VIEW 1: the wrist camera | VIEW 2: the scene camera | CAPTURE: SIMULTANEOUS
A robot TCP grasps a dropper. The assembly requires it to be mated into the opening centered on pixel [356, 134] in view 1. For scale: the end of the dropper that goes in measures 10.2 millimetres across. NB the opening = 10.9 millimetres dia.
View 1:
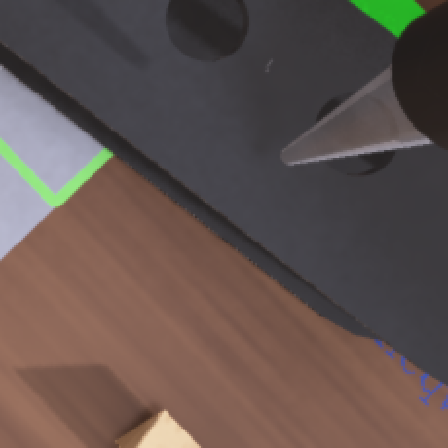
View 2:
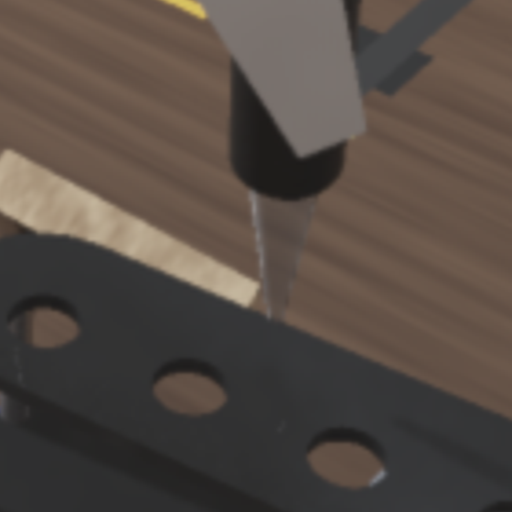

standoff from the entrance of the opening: 10.1 mm
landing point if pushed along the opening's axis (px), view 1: [264, 151]
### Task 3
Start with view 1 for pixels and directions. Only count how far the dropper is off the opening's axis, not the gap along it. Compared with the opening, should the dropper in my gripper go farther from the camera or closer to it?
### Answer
It should go farther from the camera.
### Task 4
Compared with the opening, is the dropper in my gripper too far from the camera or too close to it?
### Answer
It's too close to the camera.
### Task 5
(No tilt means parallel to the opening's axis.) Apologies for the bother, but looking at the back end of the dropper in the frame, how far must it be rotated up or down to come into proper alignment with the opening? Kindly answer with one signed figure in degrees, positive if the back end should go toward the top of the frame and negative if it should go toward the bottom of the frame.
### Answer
-14°
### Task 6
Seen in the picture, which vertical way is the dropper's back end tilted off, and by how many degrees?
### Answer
Up, 14°
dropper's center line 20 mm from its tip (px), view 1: [365, 123]
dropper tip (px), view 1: [288, 156]
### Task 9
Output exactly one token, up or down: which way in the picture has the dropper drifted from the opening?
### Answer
down
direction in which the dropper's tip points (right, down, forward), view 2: [0.12, 0.62, 0.77]
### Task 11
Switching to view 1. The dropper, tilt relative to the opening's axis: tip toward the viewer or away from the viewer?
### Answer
toward
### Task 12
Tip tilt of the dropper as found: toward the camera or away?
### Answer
As found, the tip is tilted 5° toward the camera.
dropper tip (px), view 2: [275, 318]
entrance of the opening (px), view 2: [190, 386]
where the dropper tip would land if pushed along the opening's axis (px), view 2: [268, 368]
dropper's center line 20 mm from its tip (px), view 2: [280, 240]
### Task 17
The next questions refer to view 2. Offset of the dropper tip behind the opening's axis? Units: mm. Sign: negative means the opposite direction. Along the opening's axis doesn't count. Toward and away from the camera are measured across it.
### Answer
+5.7
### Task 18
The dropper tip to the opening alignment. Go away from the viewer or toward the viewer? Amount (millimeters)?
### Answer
5.7 mm toward
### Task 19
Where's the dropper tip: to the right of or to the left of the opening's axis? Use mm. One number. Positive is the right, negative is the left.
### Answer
+10.6
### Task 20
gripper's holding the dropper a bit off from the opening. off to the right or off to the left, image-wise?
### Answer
to the right
